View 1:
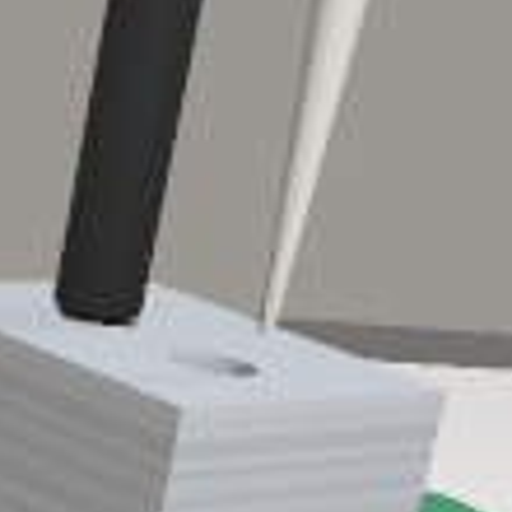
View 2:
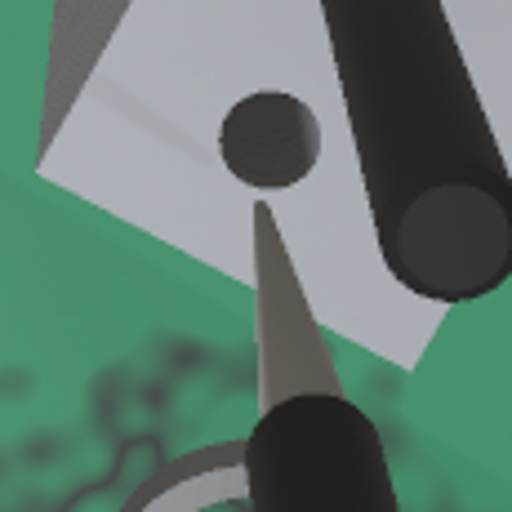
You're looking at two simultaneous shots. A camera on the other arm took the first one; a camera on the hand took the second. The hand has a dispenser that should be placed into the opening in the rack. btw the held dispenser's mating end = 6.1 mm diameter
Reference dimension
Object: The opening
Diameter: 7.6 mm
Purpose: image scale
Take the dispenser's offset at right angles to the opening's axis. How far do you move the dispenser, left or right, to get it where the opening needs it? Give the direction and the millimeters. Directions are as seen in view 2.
1.4 mm right
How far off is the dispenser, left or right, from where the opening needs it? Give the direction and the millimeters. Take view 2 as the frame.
1.4 mm left
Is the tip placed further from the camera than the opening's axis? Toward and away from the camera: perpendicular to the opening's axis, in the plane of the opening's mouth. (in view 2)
Yes
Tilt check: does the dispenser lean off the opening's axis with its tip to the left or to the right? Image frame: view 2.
Left
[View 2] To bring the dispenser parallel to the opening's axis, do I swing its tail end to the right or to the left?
Left
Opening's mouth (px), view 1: [212, 363]
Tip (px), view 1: [265, 334]
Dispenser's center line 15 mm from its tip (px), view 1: [305, 153]
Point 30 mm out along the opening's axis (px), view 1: [288, 1]
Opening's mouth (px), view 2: [270, 140]
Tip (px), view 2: [260, 208]
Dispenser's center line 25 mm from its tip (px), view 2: [287, 334]
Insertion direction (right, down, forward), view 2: [0.01, -0.15, 0.99]
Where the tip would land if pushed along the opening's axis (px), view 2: [258, 192]
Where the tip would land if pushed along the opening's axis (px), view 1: [256, 375]
